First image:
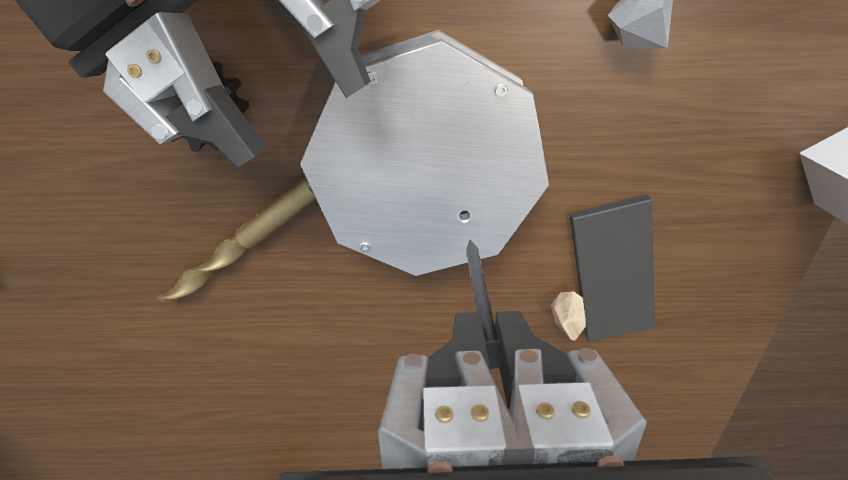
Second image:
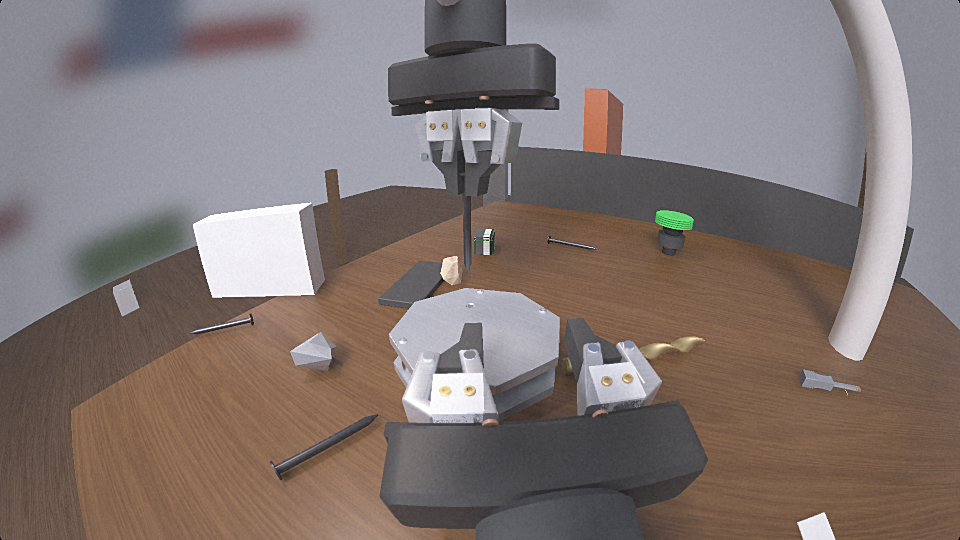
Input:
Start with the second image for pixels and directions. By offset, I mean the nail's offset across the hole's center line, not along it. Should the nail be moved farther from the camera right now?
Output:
Yes
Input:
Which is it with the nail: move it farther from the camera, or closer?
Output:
Move it farther from the camera, 2.2 mm.
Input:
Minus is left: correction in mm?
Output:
1.1 mm
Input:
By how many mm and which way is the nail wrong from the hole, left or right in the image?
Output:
1.1 mm left
